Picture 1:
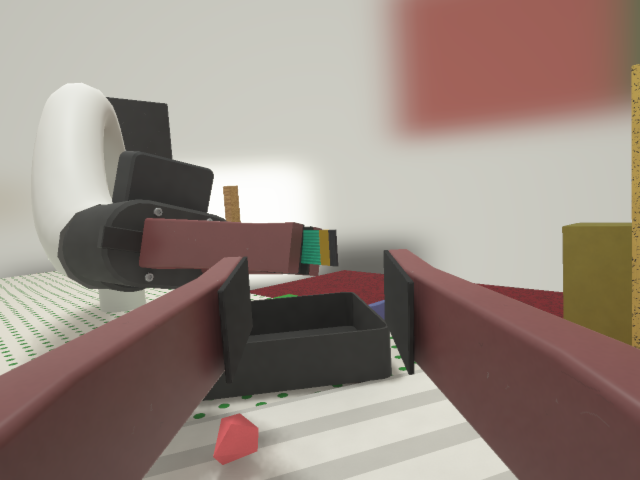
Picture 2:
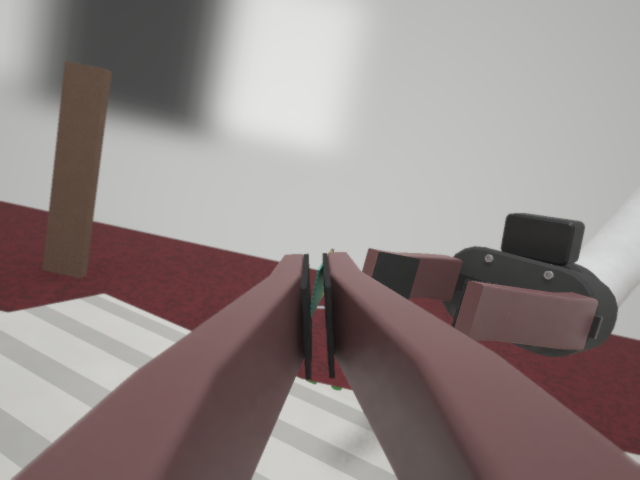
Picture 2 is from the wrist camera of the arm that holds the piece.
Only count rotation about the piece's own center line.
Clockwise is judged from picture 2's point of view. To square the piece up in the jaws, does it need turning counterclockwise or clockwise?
Counterclockwise
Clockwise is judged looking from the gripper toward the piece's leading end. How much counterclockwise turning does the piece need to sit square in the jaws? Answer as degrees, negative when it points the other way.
13
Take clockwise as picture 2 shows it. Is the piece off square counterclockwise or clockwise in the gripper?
Clockwise
